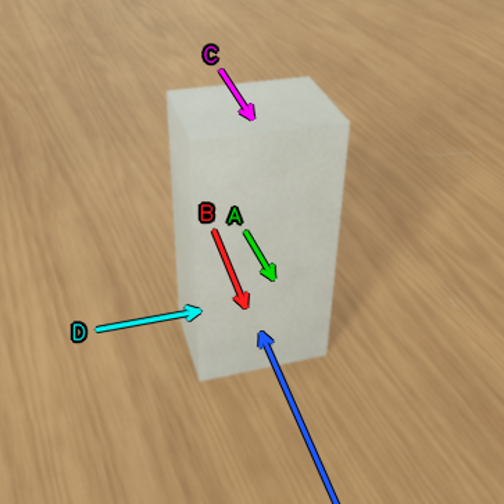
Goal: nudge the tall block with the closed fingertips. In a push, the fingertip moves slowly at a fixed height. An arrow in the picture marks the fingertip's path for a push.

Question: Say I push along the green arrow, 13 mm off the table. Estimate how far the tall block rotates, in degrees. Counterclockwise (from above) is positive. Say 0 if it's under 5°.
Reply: -14

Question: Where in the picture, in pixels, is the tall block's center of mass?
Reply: (252, 233)

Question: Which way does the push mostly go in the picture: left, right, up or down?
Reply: down

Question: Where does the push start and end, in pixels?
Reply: From (245, 232) to (273, 278)
